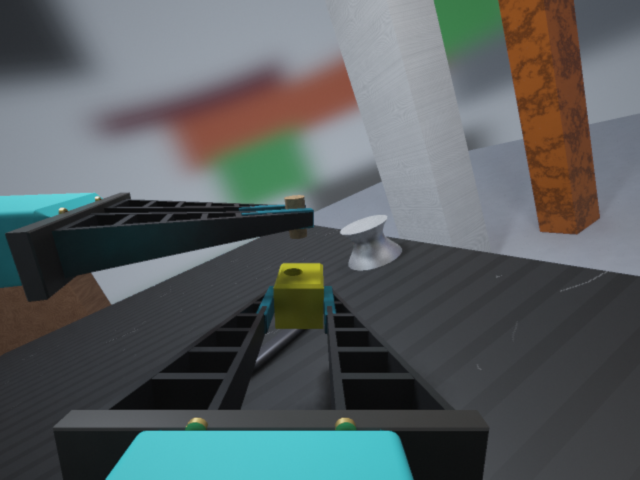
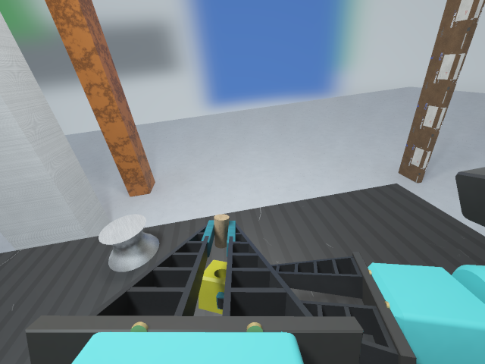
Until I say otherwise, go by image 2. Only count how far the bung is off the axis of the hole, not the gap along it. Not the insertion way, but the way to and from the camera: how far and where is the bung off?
3.9 mm too far from the camera
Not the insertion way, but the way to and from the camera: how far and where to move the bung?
3.9 mm closer to the camera
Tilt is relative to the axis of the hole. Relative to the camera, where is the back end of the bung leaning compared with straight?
Toward the camera
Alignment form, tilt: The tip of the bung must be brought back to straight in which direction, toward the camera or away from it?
The tip must be brought back 5° toward the camera.
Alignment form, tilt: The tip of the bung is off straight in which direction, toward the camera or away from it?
The tip is off straight by 5° away from the camera.
